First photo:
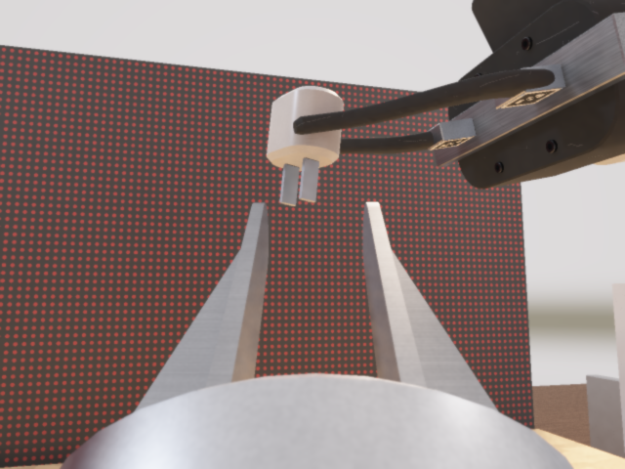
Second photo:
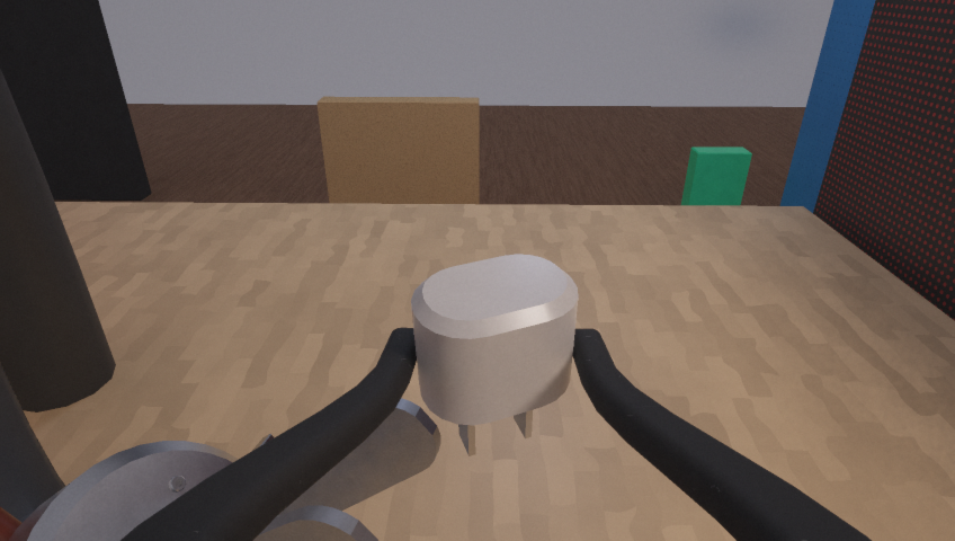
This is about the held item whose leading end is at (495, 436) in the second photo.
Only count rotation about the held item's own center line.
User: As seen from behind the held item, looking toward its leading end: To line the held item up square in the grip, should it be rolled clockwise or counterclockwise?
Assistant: clockwise

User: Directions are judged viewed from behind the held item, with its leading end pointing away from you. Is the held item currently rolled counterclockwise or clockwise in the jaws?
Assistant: counterclockwise
